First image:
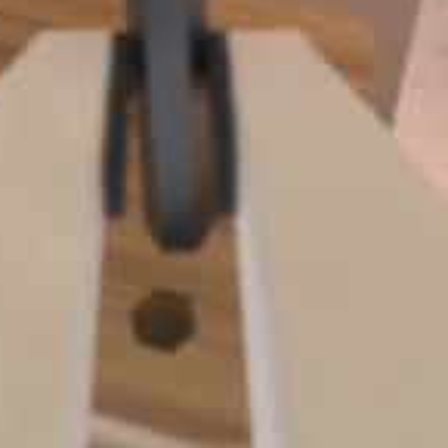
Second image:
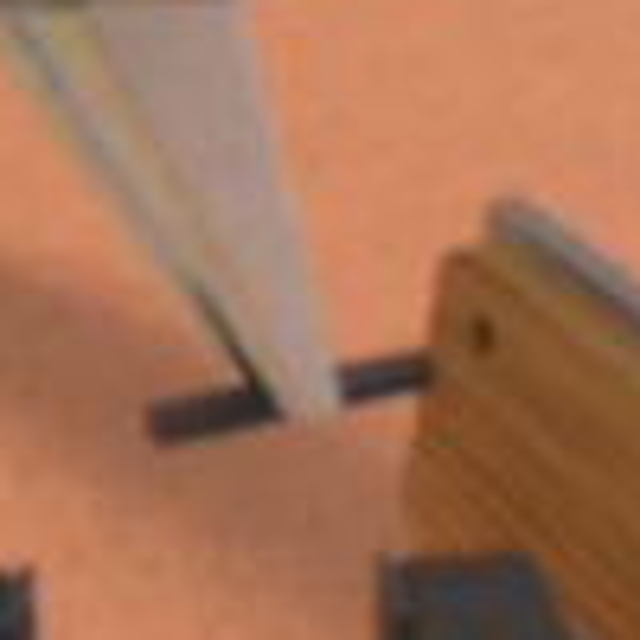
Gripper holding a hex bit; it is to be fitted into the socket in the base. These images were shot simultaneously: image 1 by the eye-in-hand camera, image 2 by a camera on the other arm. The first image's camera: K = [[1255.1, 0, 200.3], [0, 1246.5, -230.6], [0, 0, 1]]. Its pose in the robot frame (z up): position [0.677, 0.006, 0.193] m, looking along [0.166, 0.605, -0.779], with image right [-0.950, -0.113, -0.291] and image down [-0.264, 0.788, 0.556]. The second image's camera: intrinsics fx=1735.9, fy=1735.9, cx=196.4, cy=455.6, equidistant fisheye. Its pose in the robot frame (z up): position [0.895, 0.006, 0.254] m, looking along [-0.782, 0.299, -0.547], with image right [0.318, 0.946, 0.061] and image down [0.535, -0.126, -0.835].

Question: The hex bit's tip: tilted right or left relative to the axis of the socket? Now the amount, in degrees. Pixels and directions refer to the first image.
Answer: Right, 1°
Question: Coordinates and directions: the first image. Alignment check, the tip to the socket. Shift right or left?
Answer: Left
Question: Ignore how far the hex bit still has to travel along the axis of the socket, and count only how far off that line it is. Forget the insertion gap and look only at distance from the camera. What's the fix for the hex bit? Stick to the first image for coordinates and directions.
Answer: Move it toward the camera.
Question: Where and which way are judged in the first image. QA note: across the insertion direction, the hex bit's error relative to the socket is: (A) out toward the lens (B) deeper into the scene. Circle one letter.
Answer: B
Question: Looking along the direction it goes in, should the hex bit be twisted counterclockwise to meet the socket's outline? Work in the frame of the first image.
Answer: No.
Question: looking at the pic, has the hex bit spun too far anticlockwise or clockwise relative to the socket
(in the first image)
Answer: anticlockwise
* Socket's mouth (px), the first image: (163, 320)
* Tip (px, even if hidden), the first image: (179, 229)
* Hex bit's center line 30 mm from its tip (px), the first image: (167, 27)
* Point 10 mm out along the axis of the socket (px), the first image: (161, 264)
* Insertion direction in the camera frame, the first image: [0.00, 0.81, 0.58]
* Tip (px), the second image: (426, 367)
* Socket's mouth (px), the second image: (482, 333)
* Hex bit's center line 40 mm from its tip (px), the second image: (199, 415)
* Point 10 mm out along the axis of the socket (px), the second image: (429, 343)
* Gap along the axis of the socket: 10 mm
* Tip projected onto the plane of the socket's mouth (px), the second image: (476, 357)
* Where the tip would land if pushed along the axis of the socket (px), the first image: (180, 282)
